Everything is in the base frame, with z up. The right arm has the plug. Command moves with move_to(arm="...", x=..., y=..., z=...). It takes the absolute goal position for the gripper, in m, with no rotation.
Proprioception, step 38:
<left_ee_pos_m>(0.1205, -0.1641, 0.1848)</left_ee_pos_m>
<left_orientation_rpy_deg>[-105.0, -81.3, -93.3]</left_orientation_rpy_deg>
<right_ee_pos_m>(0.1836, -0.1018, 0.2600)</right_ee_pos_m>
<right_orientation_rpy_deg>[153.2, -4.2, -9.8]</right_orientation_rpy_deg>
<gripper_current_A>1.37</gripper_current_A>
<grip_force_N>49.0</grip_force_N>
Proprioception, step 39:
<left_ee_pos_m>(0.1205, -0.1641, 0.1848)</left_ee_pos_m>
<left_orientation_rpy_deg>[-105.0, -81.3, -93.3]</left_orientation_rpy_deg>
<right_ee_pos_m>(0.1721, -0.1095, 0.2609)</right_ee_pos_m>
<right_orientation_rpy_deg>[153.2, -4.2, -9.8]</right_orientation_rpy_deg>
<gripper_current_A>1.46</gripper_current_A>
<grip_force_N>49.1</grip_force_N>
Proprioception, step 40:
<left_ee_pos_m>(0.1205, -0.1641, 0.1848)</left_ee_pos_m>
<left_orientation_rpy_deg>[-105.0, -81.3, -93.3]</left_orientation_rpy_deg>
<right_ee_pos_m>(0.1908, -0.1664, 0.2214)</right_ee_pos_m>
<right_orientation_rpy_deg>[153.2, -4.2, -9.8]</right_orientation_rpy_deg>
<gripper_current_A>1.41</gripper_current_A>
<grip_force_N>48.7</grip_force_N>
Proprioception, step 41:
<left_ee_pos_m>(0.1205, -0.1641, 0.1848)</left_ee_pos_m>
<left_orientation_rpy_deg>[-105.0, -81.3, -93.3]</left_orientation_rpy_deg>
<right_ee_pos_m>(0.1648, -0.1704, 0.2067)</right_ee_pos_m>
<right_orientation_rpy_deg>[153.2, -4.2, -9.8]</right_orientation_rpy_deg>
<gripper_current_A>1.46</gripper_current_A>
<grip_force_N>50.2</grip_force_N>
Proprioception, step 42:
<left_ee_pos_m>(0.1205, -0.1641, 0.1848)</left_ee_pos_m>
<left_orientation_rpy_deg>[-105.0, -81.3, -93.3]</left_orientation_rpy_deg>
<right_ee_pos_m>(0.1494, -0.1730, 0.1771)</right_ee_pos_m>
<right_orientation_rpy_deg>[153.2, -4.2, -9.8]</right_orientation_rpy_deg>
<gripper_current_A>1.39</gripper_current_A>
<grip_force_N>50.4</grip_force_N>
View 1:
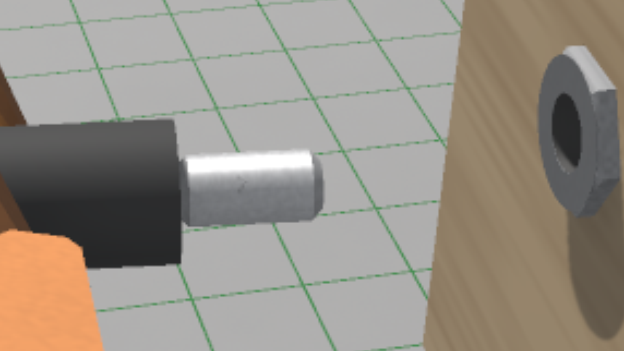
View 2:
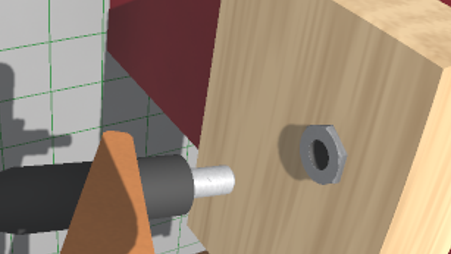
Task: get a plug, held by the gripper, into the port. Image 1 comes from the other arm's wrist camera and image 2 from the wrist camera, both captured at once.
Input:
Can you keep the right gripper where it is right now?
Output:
move_to(arm="right", x=0.1494, y=-0.1730, z=0.1771)
